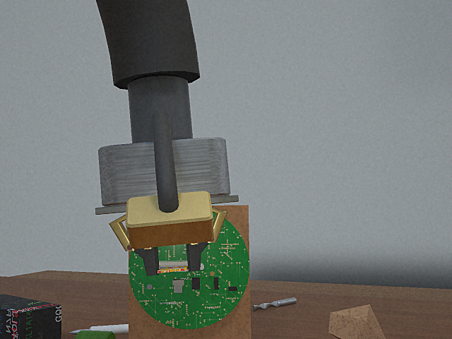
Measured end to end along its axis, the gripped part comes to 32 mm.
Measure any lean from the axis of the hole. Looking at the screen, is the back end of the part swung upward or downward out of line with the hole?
upward
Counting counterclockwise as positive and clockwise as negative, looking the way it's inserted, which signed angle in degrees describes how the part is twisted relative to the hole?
4°
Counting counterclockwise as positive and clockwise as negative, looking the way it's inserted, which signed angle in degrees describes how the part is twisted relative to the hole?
4°
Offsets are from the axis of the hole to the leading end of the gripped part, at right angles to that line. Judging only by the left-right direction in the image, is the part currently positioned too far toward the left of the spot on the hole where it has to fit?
No
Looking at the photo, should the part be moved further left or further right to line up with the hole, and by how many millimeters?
Further left, 2.1 mm
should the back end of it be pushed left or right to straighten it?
right
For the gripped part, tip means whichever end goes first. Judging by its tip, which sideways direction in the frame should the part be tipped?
Left
